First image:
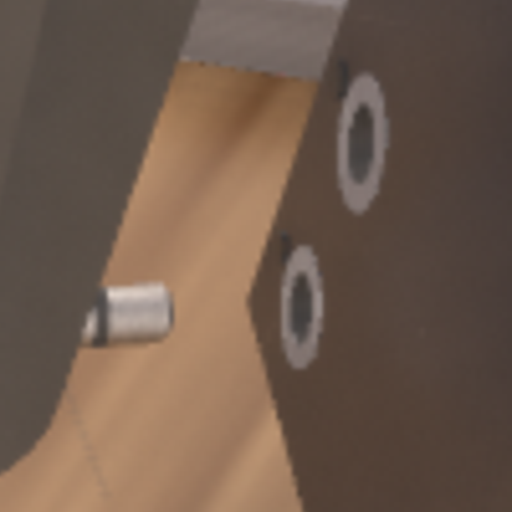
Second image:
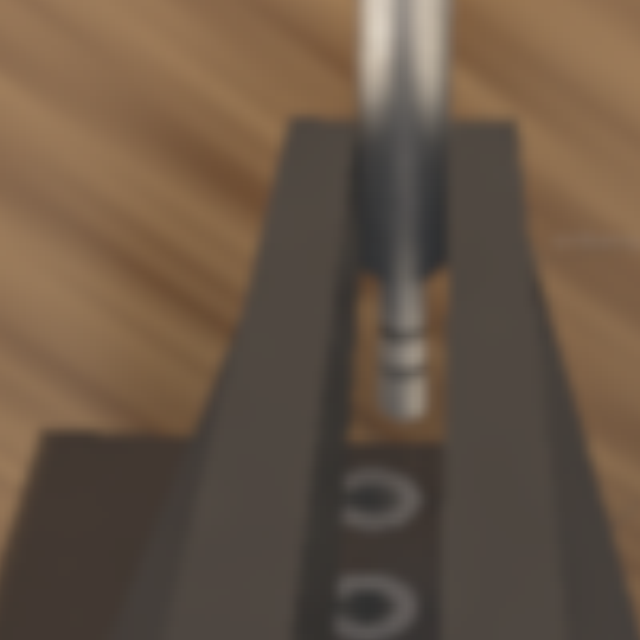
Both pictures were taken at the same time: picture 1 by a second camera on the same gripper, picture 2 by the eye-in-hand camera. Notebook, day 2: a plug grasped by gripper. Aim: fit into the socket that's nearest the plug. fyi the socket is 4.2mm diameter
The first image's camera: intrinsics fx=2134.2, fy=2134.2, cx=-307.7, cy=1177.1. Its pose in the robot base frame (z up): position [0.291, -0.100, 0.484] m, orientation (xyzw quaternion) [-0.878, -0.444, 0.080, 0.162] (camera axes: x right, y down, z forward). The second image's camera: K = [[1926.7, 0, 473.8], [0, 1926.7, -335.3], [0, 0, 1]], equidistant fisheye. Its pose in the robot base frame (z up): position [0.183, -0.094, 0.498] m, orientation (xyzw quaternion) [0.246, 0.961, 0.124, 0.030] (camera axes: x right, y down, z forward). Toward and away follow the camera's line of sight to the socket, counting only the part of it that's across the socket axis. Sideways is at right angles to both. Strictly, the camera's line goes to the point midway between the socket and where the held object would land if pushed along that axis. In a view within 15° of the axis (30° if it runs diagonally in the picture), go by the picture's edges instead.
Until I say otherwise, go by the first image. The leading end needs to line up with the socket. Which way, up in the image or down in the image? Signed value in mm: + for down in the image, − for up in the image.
+0.5

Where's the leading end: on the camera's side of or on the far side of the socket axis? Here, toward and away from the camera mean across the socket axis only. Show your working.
The first image: leading end at [168, 313], socket at [301, 308]
The second image: leading end at [402, 409], socket at [373, 499]
Let g be the gap along the axis, d the offset away from the first image's camera, and s the offset downward in the first image
s ≈ -0.5 mm
In the first image it looks 8.1 mm out along the axis: 0.94 g + 0.33 d = 8.1
In the second image it looks 2.3 mm across the axis (right is positive): 0.7 d - 0.71 s = 2.3
Solving: g = 7.6 mm, d = 2.8 mm
So: far side

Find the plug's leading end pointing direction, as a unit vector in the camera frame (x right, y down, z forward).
[0.99, -0.10, 0.06]

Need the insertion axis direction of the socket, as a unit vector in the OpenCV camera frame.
[0.99, -0.11, 0.05]

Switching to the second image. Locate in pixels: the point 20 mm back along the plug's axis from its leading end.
[403, 188]

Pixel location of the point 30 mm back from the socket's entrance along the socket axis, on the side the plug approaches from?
[369, 168]

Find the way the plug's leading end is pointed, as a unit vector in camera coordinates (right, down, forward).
[-0.02, 0.96, 0.27]

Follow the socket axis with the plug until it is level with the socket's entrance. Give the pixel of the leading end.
[402, 485]

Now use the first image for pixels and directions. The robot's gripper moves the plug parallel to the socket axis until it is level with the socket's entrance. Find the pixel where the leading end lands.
[286, 302]
